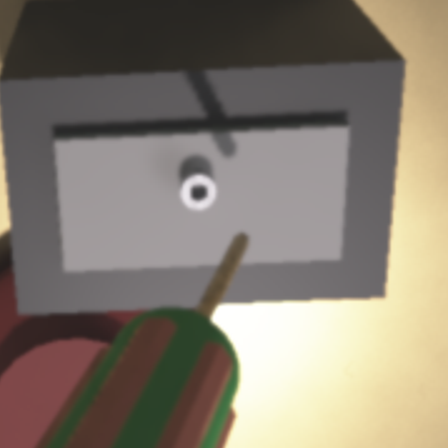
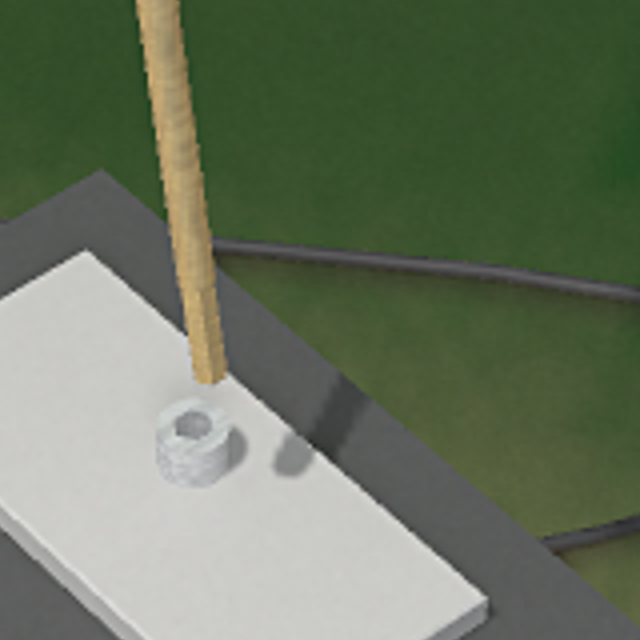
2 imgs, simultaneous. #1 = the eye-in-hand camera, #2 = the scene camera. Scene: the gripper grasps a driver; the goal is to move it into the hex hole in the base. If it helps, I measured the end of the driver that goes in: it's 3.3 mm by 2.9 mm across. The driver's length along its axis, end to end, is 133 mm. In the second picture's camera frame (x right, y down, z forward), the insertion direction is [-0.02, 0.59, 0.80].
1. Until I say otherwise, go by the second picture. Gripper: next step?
Tilt the driver's tail end 8° right and 12° toward the camera, pivoting on its tip. Twist it 2° counterclockwise, as seen from its tail end. Move the driver 1.5 mm left and 8.5 mm away from the camera. Then push it straight in.
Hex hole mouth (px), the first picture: (198, 192)
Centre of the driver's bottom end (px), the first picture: (242, 240)
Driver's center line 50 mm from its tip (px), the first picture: (189, 342)
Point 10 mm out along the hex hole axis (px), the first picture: (201, 209)
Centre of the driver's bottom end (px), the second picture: (210, 376)
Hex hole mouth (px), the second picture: (193, 425)
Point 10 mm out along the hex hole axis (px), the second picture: (194, 350)
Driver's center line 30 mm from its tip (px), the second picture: (168, 80)
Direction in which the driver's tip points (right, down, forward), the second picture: [0.11, 0.74, 0.66]
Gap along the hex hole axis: 15.5 mm
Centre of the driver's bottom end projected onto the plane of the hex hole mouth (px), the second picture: (208, 493)
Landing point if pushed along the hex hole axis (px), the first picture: (235, 212)
